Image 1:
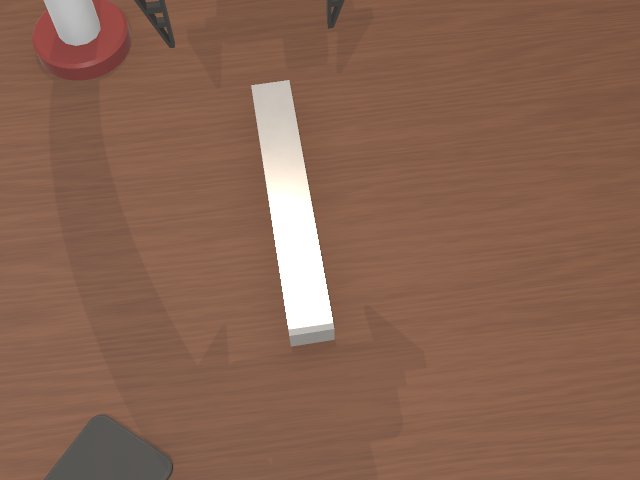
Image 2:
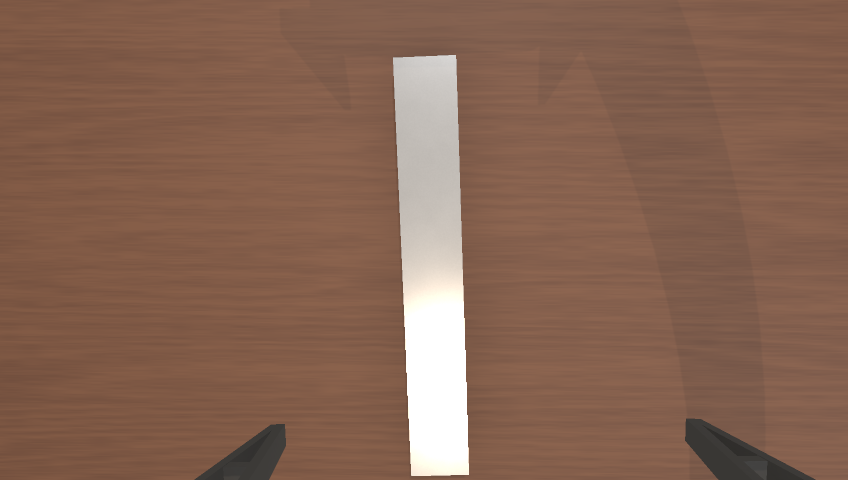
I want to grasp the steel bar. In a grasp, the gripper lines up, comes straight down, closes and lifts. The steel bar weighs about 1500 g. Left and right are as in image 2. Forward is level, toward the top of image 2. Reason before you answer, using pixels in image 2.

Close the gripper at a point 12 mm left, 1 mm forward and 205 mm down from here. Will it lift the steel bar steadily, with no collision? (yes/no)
Open fingertips: (354, 274) and (515, 271)
Their height above the table: 11 mm
Way in: clear.
The fingers overlap it by 11 mm from their tips.
Width at the pads: 34 mm
Once gripped, the pads press on it head-on.
Weight: about 1500 g
Center of mass: (432, 271), 2 mm horizontally from the middle of where it's gripped
The pads can hold that.
Answer: yes
